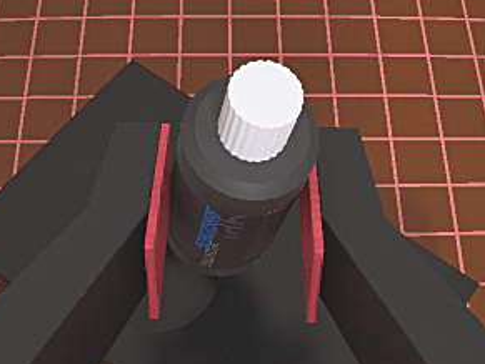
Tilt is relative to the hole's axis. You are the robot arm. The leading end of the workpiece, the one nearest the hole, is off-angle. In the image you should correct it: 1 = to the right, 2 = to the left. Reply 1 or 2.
1

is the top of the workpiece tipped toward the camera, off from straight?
yes

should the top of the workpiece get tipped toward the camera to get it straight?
no

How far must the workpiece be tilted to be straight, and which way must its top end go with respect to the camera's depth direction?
8 degrees, top end away from the camera

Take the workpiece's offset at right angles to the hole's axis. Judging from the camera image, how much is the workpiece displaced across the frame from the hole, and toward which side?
14.5 mm toward the right

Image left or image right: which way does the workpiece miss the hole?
Image right

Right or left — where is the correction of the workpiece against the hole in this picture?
Left
